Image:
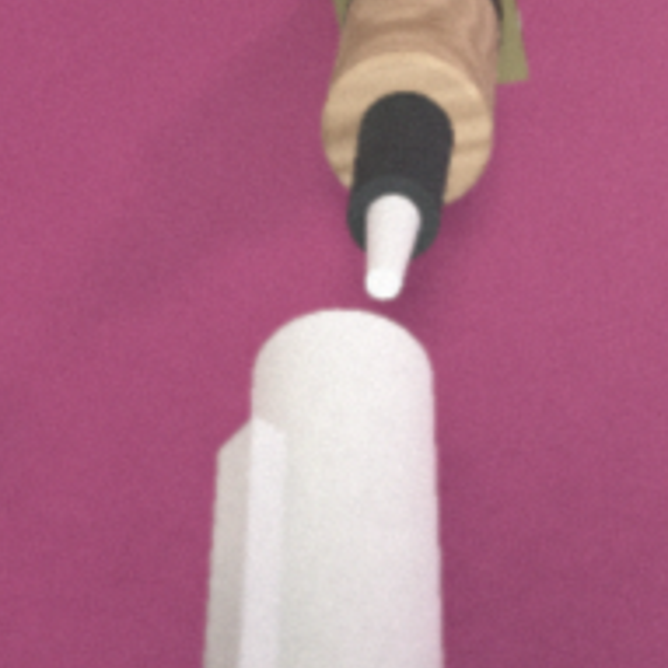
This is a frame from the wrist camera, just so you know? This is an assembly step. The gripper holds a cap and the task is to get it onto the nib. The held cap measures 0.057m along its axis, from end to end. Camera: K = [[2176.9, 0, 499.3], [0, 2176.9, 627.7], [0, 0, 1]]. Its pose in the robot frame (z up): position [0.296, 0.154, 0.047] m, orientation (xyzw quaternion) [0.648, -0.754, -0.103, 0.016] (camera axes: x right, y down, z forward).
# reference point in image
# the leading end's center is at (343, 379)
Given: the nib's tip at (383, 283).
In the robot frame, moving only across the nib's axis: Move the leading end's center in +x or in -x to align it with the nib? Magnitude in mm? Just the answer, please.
+x, 1 mm

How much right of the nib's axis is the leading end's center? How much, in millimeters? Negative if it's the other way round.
-2

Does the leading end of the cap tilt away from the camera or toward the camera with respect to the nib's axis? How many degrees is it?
toward, 9 degrees

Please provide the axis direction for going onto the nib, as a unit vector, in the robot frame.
[0.44, 0.00, -0.90]

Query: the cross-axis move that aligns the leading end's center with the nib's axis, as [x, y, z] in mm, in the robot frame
[0.5, -2.1, 0.3]

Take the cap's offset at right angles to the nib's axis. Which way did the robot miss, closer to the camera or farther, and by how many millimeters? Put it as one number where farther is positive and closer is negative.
+1 mm

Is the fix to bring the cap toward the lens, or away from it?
Toward the lens, 1 mm.

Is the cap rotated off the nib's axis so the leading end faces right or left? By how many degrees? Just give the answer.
left, 6 degrees

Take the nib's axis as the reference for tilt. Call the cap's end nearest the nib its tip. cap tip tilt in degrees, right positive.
-6
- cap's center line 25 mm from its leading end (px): (340, 638)
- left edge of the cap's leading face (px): (254, 369)
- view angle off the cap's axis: 39 degrees
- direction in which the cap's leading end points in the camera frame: [-0.04, -0.71, 0.70]
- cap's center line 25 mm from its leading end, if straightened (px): (306, 585)
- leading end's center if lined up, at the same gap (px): (370, 367)
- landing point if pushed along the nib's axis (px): (357, 295)
